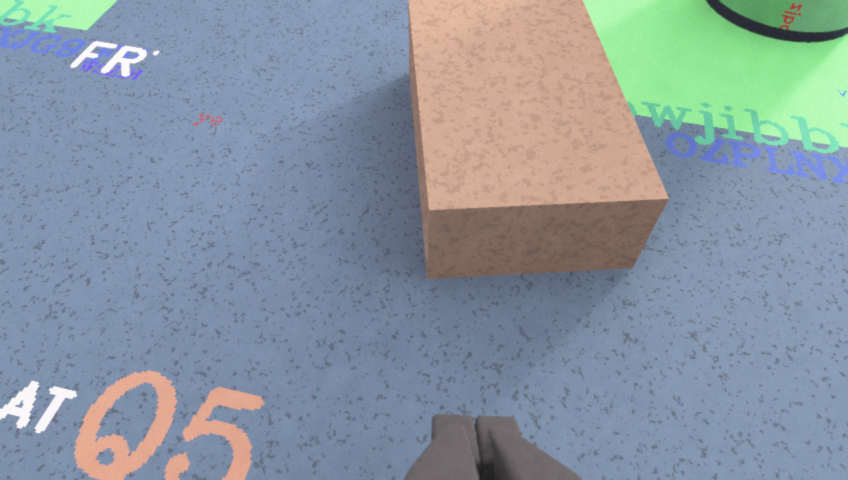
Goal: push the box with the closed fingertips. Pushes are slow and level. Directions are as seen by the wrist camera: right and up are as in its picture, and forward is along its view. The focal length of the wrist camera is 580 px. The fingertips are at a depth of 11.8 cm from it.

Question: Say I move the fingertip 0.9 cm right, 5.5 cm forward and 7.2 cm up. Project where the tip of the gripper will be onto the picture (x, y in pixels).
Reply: (486, 134)

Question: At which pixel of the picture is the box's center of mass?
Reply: (511, 122)

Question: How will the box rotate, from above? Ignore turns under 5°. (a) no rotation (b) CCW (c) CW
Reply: c
